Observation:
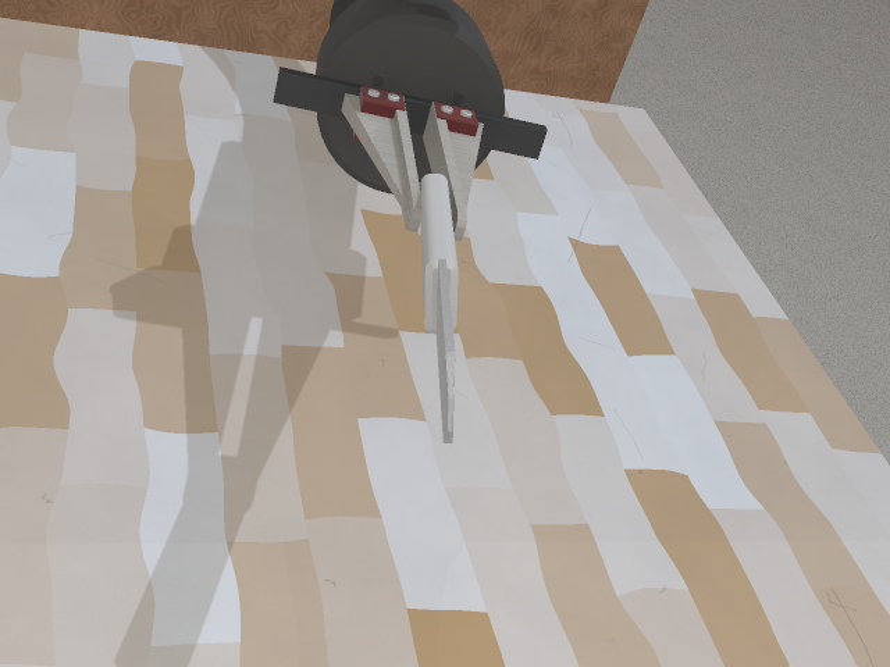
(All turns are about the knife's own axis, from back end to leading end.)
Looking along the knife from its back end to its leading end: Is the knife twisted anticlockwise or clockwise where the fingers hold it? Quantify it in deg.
13 degrees clockwise
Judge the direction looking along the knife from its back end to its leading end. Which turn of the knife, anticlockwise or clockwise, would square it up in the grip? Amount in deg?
13 degrees anticlockwise
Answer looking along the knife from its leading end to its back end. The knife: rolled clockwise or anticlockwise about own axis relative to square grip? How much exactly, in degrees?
13 degrees anticlockwise
